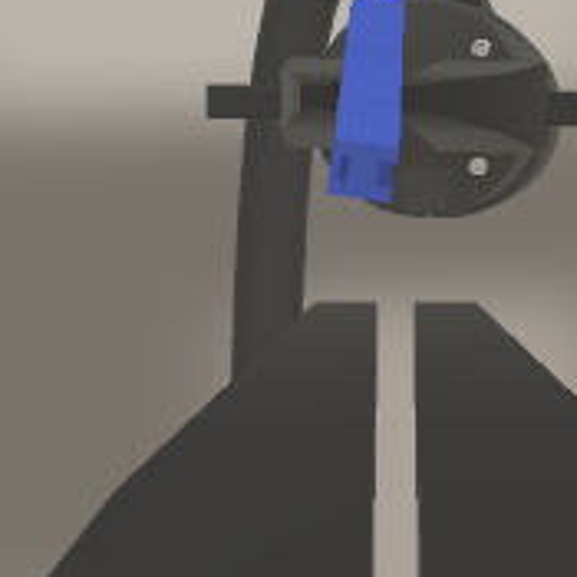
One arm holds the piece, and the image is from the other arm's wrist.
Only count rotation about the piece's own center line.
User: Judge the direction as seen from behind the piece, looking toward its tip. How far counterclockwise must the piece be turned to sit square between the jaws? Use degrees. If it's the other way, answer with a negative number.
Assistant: -12
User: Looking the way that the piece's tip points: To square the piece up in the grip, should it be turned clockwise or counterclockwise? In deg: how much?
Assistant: Clockwise, 12 degrees
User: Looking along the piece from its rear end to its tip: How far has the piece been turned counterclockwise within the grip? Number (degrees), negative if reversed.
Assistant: 12
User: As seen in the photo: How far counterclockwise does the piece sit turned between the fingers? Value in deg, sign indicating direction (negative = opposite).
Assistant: -12
